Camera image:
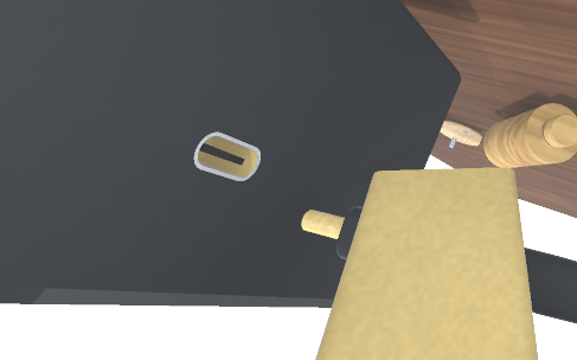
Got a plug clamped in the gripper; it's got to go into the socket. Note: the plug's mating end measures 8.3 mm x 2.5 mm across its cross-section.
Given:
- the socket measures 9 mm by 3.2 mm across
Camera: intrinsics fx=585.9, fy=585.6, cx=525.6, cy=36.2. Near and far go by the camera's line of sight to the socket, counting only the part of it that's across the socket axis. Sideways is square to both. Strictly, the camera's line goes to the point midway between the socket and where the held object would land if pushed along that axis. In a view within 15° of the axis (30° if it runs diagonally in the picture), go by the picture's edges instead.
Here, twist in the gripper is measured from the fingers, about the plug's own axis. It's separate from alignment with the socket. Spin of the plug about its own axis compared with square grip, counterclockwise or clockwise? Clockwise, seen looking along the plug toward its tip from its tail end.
Counterclockwise
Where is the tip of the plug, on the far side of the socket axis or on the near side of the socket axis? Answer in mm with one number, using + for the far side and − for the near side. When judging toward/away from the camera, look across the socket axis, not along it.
17.1
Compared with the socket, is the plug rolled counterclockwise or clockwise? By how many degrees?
Counterclockwise, 2 degrees
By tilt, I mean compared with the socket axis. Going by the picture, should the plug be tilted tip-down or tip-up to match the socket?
tip-up
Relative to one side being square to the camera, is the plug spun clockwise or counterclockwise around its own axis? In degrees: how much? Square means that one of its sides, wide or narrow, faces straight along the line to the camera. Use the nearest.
Counterclockwise, 2 degrees
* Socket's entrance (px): (229, 157)
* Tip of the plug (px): (319, 222)
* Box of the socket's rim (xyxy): [197, 135, 257, 177]
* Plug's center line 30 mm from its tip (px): (543, 281)
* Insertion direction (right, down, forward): [-0.92, -0.24, 0.32]
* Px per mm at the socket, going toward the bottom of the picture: 10.2
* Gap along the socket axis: 3.1 mm
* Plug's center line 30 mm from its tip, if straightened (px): (535, 312)
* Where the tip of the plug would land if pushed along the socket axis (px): (299, 214)
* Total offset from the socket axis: 17.3 mm
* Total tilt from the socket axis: 6 degrees
